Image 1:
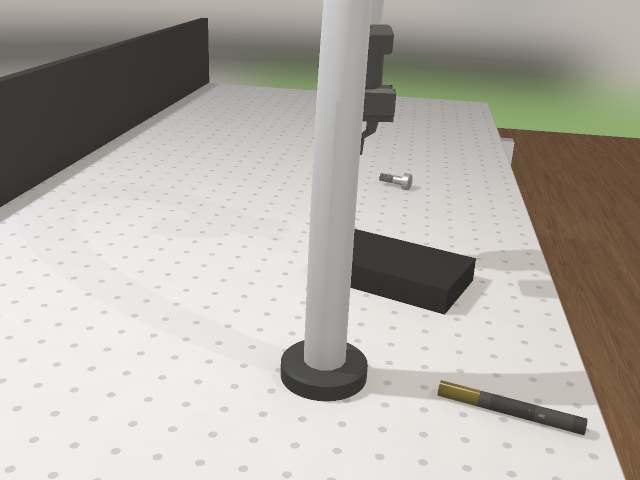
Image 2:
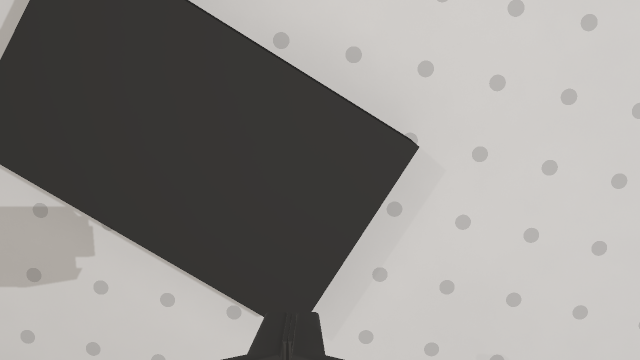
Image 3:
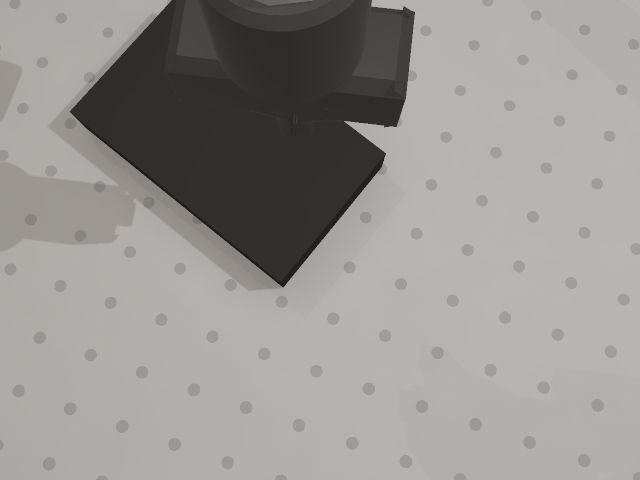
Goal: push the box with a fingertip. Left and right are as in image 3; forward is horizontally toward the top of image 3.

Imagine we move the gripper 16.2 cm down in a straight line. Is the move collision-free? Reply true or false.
false
